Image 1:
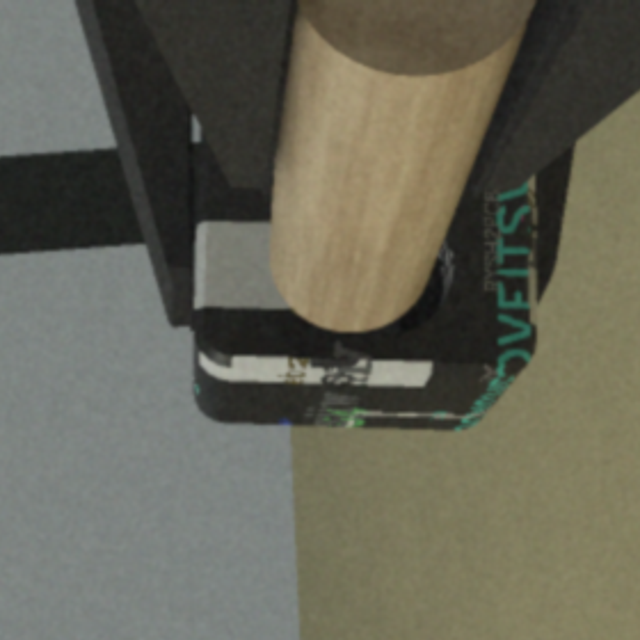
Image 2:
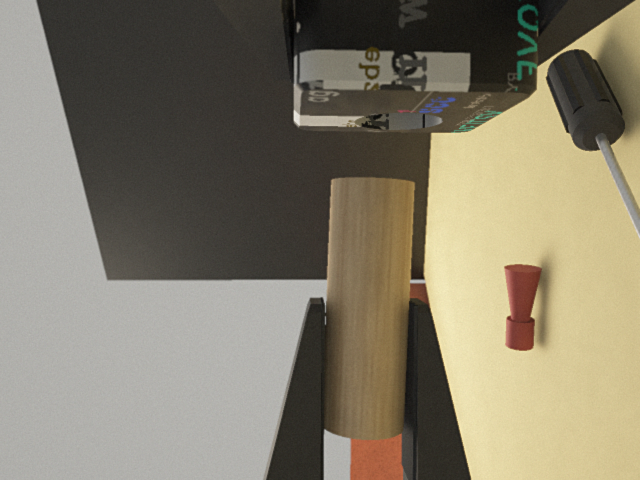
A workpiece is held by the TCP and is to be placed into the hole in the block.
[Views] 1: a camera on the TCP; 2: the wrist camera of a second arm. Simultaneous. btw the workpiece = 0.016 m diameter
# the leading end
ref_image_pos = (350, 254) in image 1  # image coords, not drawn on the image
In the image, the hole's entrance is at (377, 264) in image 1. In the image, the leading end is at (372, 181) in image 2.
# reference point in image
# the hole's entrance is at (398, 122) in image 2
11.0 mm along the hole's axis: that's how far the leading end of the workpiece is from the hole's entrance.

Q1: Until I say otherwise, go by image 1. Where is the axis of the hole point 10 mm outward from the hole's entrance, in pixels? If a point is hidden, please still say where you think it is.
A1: (391, 226)
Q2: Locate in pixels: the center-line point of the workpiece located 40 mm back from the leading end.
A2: (401, 24)
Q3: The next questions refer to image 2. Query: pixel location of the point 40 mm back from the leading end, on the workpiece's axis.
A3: (363, 388)
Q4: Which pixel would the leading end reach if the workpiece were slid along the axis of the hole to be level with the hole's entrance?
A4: (373, 125)
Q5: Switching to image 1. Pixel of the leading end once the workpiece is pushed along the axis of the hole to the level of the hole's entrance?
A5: (337, 294)
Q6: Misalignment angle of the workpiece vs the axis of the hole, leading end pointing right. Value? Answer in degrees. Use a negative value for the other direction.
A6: 2
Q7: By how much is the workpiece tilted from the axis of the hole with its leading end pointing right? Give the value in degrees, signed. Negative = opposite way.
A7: 2
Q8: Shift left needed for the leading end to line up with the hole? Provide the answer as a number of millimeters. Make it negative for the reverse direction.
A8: -2.9
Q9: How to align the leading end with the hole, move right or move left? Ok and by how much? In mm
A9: right, 2.9 mm
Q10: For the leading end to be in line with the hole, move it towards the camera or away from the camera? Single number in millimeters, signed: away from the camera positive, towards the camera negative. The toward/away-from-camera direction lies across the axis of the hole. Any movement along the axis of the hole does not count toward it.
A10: 4.6
